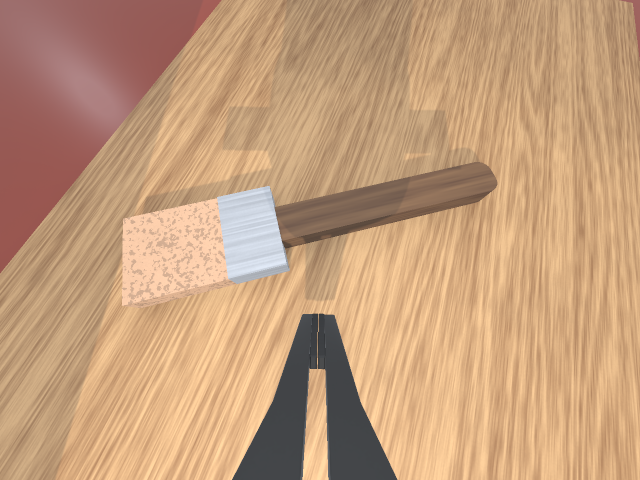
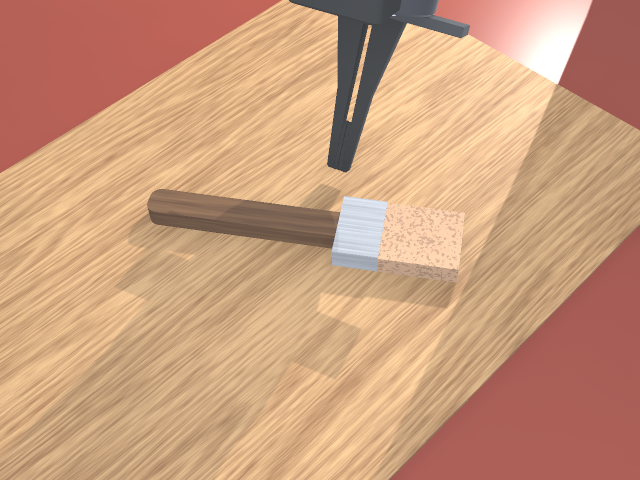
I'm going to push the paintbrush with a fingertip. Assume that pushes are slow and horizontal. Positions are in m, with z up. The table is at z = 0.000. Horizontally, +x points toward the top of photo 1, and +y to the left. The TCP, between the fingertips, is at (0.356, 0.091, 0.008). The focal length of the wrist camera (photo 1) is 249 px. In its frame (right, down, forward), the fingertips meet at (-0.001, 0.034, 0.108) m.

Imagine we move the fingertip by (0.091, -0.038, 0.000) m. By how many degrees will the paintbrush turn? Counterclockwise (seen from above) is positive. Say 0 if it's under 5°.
23

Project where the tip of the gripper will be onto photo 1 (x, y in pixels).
(386, 147)
